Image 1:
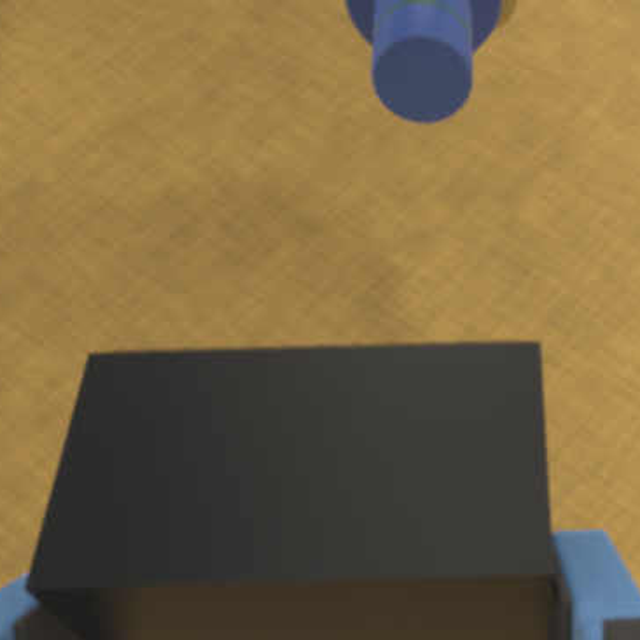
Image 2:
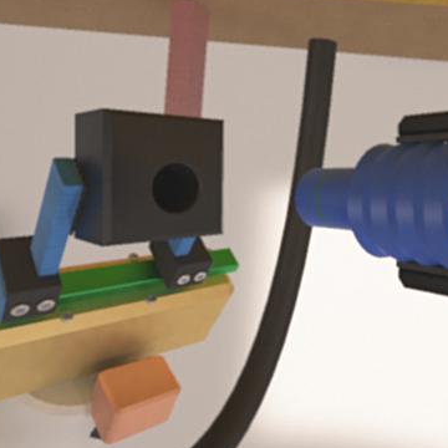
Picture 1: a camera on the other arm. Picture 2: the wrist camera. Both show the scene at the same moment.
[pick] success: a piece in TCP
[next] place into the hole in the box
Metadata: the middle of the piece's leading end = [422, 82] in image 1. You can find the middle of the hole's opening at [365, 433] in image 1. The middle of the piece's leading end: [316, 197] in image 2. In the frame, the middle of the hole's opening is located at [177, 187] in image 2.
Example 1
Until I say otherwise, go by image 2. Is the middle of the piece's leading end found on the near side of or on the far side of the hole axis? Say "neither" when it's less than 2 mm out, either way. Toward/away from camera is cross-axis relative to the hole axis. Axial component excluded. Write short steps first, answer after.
Image 2: tip at [316, 197], hole at [177, 187]
Image 1: tip at [422, 82], hole at [365, 433]
Let g be the gap along the axis, d the offset away from image 2's camera, and s the offset downward in image 2
s ≈ -0.1 mm
In image 2 it looks 34.5 mm out along the axis: 0.47 g + 0.88 d = 34.5
In image 1 it looks 53.5 mm out along the axis: 0.83 g + 0.14 d + 0.53 s = 53.5
Solving: g = 63.6 mm, d = 5.2 mm
So: Far side

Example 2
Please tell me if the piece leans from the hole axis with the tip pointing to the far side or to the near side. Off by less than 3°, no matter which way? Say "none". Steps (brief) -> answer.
If it were straight, the piece would be seen about 44° from end-on
It's seen about 43° from end-on
Its tail end leans 44 - 43 = 1° to the near side, so its tip points to the far side
So: none
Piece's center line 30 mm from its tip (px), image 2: [411, 201]
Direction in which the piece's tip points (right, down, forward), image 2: [-0.72, 0.00, 0.70]
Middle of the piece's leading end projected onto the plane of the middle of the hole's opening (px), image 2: [191, 188]
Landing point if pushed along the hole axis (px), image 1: [409, 430]
